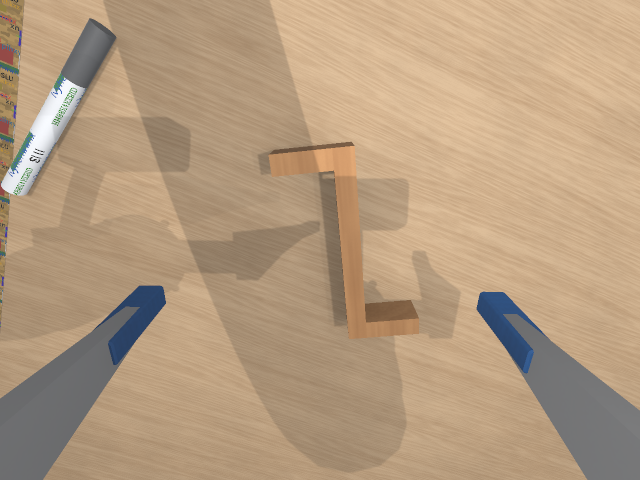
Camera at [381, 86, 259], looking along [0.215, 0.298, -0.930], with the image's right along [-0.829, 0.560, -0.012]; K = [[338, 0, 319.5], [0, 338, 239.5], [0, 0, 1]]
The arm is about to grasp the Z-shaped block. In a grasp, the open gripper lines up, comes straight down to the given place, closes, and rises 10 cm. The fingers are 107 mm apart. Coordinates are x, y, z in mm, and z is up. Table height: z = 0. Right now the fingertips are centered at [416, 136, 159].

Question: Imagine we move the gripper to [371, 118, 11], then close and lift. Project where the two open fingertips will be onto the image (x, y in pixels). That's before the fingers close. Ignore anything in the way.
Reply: [286, 137] and [438, 139]

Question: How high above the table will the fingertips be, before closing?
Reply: 11 mm

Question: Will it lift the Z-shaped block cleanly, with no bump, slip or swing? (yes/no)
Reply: no
